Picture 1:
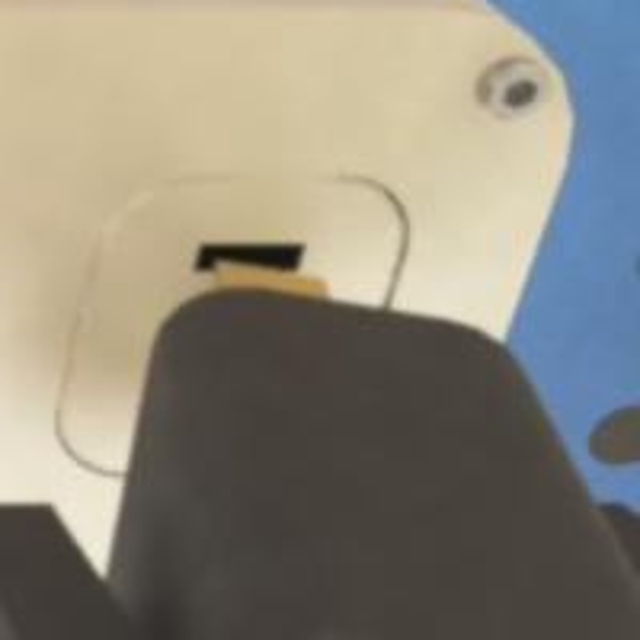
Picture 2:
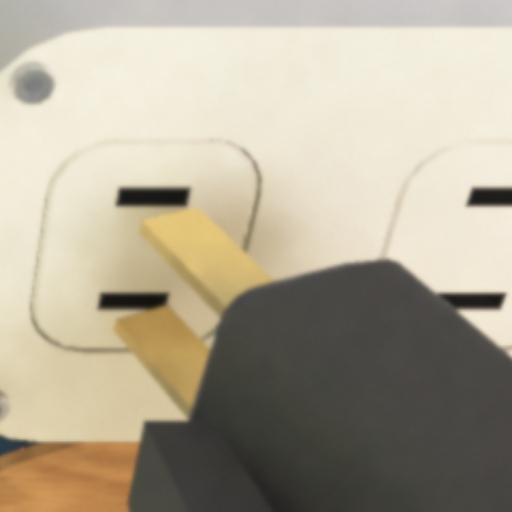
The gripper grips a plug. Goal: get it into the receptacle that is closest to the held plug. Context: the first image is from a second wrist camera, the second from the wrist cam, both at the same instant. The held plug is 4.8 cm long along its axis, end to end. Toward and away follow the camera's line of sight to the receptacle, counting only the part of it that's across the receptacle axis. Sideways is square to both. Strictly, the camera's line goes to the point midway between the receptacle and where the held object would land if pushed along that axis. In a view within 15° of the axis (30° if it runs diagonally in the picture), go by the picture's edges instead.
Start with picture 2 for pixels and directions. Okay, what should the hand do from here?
Swing the plug's tail end 13° left and 14° towards the camera, pivoting on its tip. Then push it straight in.
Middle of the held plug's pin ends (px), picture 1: [247, 359]
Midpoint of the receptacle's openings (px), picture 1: [228, 333]
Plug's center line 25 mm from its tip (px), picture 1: [324, 615]
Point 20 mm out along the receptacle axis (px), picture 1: [392, 559]
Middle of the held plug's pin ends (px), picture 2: [152, 267]
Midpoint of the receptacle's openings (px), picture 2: [142, 250]
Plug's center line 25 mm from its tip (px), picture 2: [345, 474]
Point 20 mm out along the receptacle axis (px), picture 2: [222, 394]
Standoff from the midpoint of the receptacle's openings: 2.7 mm
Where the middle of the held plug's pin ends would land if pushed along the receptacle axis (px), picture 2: [142, 250]
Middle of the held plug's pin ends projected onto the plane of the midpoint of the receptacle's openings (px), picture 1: [228, 333]
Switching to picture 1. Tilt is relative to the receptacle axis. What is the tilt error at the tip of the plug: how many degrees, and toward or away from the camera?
16° away from the camera
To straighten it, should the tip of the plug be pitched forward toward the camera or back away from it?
The tip should be pitched forward toward the camera.
